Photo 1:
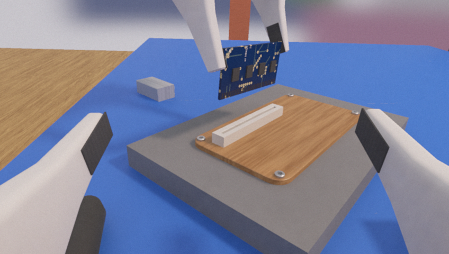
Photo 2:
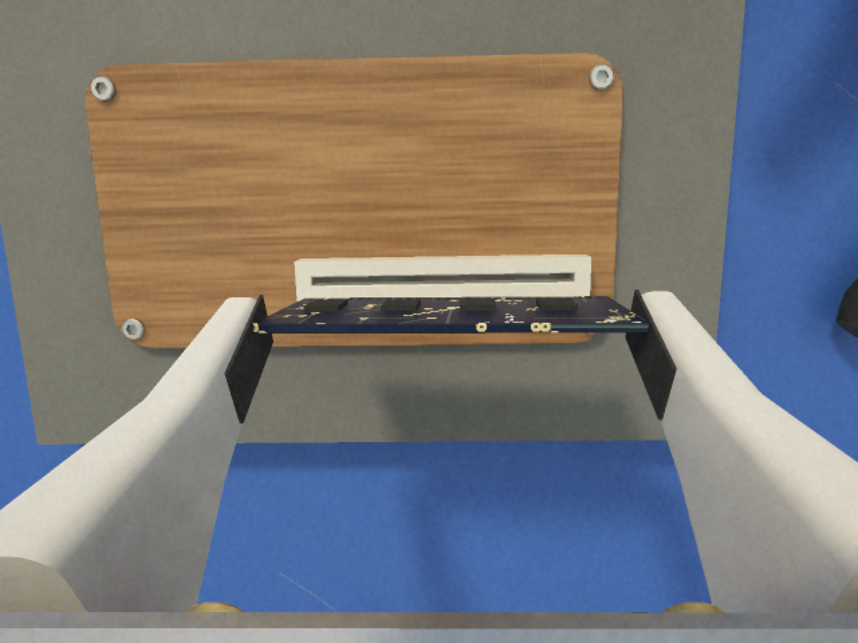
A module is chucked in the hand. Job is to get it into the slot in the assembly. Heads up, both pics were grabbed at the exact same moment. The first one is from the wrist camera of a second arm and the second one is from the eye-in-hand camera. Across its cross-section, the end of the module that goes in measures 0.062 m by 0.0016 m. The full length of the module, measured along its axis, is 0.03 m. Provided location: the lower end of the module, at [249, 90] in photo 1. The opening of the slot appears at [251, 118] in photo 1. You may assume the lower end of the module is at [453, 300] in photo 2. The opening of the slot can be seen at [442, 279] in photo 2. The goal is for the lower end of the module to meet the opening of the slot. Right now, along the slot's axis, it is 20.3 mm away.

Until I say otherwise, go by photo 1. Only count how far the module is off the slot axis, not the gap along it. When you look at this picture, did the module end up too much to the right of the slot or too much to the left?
left
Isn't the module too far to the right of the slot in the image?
No
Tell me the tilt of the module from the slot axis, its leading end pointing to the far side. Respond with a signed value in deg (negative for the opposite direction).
-2
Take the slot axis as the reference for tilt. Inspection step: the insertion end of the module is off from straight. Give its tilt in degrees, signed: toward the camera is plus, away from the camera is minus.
2°
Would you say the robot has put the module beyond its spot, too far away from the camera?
No
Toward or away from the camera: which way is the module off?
Toward the camera
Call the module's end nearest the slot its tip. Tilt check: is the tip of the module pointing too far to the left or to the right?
left
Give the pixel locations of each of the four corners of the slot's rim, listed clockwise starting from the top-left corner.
[221, 132], [273, 106], [276, 106], [223, 133]
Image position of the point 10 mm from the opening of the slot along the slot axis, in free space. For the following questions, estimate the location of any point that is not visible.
[252, 104]
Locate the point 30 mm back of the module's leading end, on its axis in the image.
[255, 44]
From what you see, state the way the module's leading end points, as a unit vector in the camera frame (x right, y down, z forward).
[-0.09, 0.91, 0.41]
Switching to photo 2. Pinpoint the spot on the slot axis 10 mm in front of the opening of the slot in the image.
[441, 285]
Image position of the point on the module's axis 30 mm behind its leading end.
[445, 328]
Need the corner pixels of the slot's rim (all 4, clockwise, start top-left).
[313, 277], [572, 273], [571, 282], [314, 286]
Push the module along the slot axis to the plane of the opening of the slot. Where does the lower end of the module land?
[452, 286]
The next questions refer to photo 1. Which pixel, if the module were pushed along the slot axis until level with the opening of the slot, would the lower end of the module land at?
[247, 118]
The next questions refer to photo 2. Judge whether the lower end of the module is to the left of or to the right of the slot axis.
right
